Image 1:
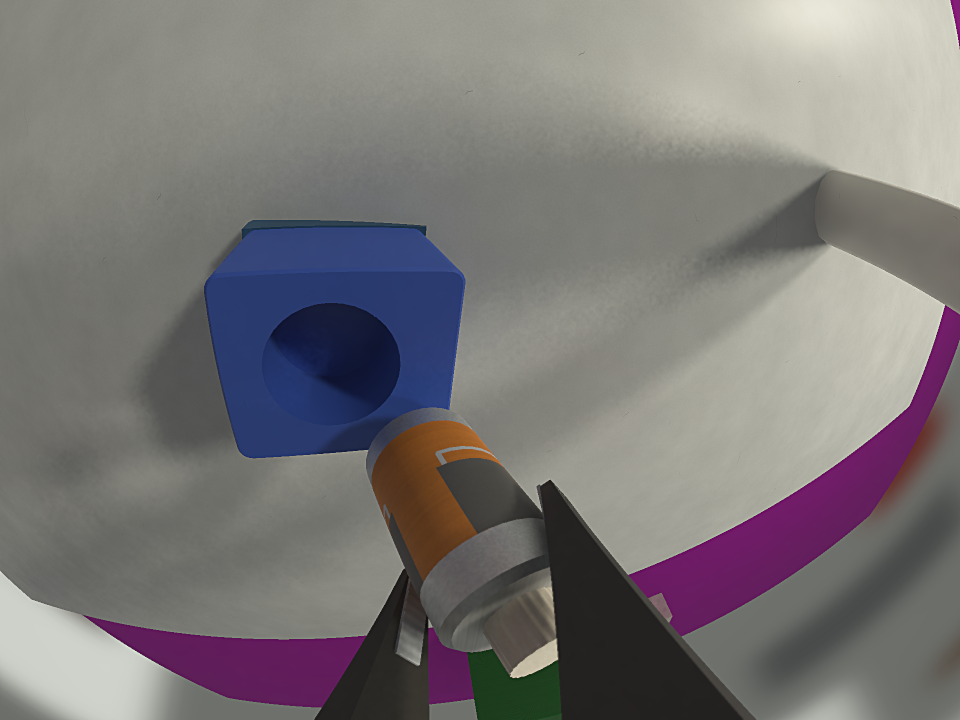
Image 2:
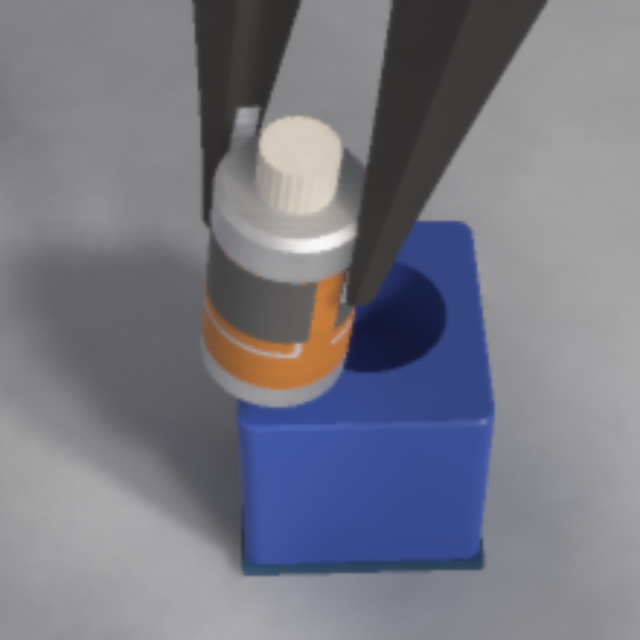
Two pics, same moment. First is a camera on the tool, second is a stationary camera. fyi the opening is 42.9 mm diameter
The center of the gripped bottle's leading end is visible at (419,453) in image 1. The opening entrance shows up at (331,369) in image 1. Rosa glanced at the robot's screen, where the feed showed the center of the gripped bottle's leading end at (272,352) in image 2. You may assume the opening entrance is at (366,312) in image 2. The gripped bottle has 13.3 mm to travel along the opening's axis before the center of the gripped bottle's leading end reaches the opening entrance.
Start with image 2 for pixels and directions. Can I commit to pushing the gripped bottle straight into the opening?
Not yet. Tilt the gripped bottle's back end 6 degrees left and 6 degrees away from the camera, pivoting on its leading end. Move the gripped bottle 24.3 mm right and 26.7 mm away from the camera. Then guide it straight in.

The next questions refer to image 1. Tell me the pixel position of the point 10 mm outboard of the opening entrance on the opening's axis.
(332,388)

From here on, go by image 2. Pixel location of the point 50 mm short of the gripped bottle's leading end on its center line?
(290,221)

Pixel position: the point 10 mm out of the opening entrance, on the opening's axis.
(367,286)

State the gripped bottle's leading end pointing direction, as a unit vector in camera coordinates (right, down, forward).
[-0.12, 0.55, 0.83]

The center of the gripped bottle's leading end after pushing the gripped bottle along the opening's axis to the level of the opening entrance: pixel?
(273,387)

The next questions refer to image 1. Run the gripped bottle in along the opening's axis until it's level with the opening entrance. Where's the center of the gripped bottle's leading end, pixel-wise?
(410,427)
